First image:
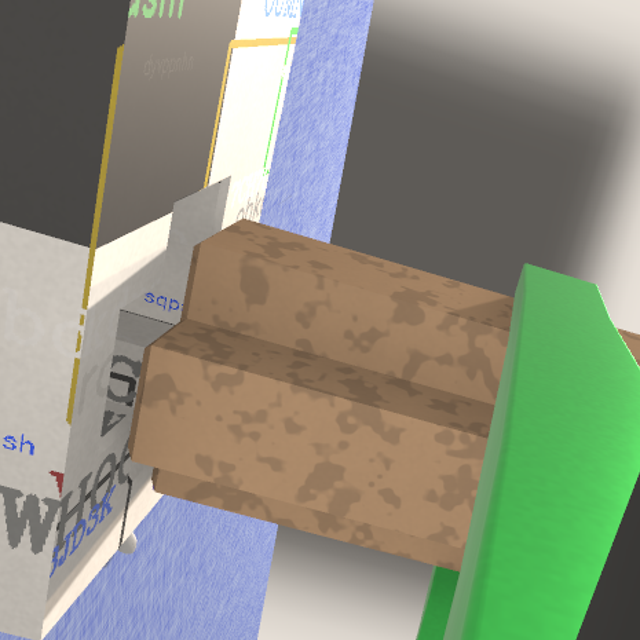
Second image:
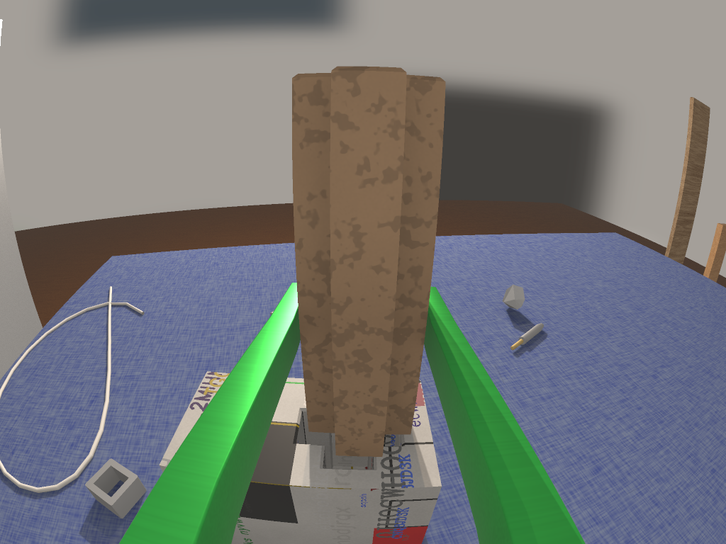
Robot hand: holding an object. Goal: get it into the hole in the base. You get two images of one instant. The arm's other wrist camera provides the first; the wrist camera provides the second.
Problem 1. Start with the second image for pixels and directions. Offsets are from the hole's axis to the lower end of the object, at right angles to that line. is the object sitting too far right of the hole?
yes

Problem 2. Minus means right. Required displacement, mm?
4.1 mm

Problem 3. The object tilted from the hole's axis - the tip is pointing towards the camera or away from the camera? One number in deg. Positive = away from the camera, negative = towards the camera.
0

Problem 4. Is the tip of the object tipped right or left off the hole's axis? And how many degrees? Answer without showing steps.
0°

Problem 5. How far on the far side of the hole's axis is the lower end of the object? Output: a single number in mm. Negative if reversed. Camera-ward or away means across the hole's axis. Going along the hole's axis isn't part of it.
2.4

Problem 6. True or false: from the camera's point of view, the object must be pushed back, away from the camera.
False

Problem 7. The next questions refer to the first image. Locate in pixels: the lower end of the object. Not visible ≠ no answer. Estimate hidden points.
(191, 350)

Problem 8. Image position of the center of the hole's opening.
(180, 328)

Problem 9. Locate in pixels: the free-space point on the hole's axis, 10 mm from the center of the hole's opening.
(250, 347)

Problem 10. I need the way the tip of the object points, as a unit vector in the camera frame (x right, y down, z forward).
[-0.96, -0.28, -0.09]

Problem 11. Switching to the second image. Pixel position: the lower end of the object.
(360, 420)

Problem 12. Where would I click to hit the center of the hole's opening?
(349, 427)

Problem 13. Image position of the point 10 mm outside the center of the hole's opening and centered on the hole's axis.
(349, 409)

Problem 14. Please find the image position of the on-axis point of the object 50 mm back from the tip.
(363, 310)

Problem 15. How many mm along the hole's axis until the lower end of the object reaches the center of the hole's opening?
1.3 mm

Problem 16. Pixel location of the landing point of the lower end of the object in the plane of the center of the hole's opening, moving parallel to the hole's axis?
(360, 423)

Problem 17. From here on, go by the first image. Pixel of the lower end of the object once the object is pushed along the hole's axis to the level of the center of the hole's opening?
(182, 348)

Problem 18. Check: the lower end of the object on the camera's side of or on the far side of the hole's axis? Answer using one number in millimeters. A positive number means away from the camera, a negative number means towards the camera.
3.9

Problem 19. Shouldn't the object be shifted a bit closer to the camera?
Yes
